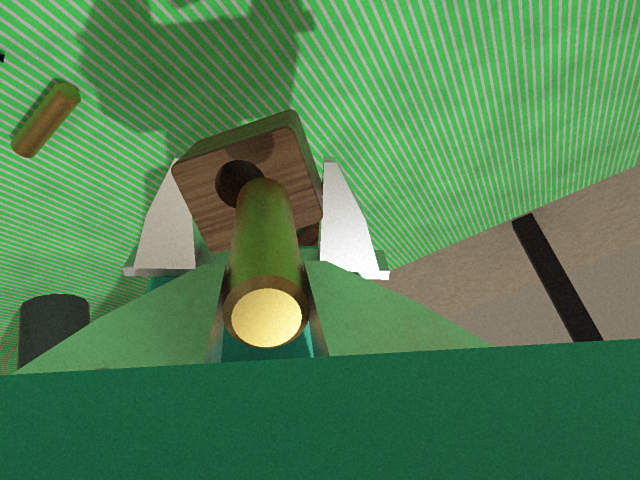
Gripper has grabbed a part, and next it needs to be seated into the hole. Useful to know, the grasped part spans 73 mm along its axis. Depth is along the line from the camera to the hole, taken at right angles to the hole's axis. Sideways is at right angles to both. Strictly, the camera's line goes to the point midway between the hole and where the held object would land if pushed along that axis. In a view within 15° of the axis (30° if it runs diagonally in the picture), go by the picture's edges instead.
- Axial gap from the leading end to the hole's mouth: 17.7 mm
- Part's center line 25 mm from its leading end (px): [264, 228]
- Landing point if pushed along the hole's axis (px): [268, 184]
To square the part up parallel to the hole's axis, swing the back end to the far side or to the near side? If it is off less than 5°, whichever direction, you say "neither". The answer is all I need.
neither
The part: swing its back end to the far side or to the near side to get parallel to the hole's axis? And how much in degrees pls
Far side, 3°
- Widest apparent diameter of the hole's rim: 53 px
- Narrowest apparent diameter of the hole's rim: 48 px
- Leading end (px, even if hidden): [263, 201]
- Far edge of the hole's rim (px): [232, 207]
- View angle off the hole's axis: 21°
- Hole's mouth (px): [240, 185]
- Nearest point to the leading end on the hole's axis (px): [233, 201]
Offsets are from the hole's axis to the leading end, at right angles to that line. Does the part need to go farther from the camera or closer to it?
Farther from the camera, by 4.4 mm.
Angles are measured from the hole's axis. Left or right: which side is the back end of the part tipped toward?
Right
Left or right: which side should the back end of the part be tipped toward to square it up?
Left
